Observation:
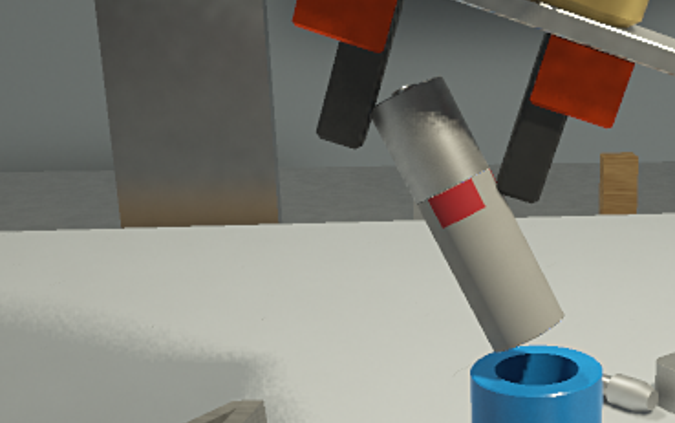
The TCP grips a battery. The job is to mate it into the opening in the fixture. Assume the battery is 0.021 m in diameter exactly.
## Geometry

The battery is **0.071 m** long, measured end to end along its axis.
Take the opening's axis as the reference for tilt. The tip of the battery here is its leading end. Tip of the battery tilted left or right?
Right

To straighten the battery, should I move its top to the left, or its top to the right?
Top to the right

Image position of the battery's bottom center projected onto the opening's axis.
(536, 330)

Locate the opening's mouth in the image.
(536, 368)

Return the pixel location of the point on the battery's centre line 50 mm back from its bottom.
(441, 164)

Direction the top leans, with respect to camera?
Away from the camera.

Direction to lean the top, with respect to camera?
Toward the camera.

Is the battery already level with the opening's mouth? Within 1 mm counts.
no

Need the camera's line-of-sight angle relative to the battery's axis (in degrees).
79.7 deg

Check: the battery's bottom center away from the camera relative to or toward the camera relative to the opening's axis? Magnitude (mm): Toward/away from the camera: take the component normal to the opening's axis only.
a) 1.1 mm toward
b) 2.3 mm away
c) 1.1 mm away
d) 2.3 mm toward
d

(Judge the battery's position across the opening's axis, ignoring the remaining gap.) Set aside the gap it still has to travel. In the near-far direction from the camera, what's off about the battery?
It's too near the camera.

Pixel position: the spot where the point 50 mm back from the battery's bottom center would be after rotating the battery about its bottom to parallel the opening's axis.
(529, 146)

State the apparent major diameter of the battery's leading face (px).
79 px

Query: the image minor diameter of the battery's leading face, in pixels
14 px

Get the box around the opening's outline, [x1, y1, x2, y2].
[494, 353, 578, 385]

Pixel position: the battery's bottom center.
(529, 333)

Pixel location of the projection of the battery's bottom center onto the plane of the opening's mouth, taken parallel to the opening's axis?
(529, 372)
